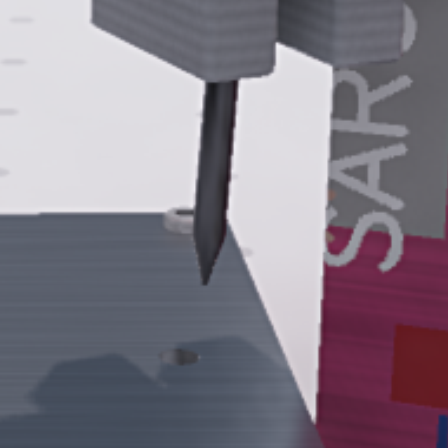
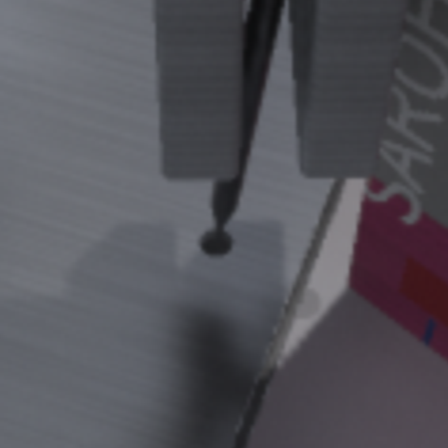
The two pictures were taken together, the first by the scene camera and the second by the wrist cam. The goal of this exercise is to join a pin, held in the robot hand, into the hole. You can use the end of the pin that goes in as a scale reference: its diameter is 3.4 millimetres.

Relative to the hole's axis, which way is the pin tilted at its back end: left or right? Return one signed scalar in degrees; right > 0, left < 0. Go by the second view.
+8
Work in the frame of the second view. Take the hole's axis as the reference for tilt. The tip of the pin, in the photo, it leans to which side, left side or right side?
left
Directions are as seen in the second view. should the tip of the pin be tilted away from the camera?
yes
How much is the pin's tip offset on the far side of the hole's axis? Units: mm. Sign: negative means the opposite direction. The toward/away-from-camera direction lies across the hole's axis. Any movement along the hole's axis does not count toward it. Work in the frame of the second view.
-5
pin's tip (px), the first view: (204, 285)
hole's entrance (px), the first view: (179, 357)
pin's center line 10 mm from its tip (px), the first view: (212, 187)
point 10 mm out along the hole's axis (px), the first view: (181, 266)
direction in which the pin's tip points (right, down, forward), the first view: [-0.07, 0.99, 0.11]
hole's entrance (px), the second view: (216, 242)
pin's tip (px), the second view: (218, 231)
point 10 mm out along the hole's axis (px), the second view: (216, 197)
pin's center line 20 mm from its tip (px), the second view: (244, 107)
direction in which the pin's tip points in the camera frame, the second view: [-0.13, 0.61, 0.78]
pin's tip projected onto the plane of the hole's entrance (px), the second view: (217, 274)
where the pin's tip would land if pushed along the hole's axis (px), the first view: (201, 373)
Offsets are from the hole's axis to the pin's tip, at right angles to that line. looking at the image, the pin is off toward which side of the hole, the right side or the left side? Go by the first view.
the right side
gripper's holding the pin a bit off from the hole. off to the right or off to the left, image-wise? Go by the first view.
to the right
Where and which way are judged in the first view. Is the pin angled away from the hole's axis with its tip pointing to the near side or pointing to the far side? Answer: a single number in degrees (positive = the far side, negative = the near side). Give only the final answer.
-11
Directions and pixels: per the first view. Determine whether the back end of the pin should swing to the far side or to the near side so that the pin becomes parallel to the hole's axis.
near side
